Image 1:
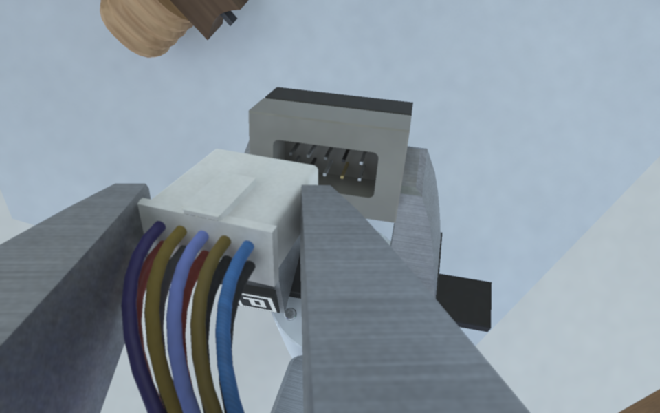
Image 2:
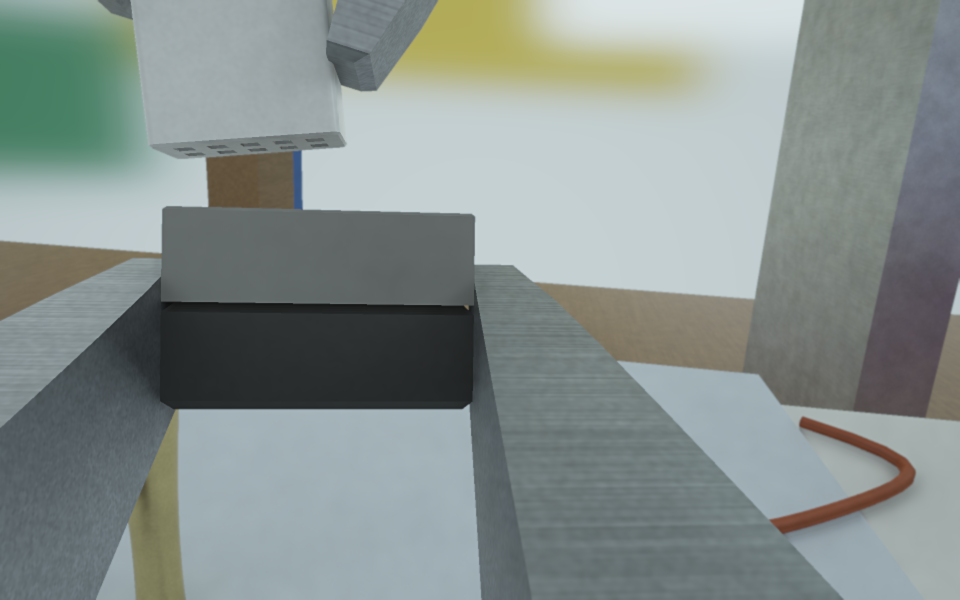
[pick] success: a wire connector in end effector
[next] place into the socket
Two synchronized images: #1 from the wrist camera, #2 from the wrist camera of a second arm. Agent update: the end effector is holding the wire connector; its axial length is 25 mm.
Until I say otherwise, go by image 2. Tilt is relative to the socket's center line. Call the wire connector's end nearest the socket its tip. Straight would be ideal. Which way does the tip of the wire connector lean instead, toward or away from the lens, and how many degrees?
Away from the lens, 2°

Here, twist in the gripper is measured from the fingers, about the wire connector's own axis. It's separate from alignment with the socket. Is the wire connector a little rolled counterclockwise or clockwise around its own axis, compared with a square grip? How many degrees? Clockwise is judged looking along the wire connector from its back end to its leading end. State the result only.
counterclockwise, 1°

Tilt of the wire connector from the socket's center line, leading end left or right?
right

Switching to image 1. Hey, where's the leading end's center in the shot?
(266, 178)

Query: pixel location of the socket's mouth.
(323, 169)

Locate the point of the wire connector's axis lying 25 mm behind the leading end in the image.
(206, 243)

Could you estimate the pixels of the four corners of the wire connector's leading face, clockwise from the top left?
(214, 147), (318, 165), (317, 210), (219, 190)

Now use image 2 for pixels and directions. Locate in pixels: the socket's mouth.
(335, 220)

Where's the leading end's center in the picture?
(254, 147)

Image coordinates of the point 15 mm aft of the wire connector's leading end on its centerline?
(241, 33)

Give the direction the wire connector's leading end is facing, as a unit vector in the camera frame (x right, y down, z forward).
[0.09, 0.99, 0.07]

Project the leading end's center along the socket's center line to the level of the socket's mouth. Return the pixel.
(253, 218)

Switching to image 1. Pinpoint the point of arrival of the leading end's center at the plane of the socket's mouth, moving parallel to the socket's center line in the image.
(278, 161)

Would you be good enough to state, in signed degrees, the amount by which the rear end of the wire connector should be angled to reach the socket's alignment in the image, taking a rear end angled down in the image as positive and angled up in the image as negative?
-3°

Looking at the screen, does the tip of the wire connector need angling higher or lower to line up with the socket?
Lower

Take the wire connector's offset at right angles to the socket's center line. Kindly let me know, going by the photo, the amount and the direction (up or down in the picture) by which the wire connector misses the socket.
Up, 1.0 mm

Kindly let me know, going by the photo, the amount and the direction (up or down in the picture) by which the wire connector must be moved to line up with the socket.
Down, 1.0 mm
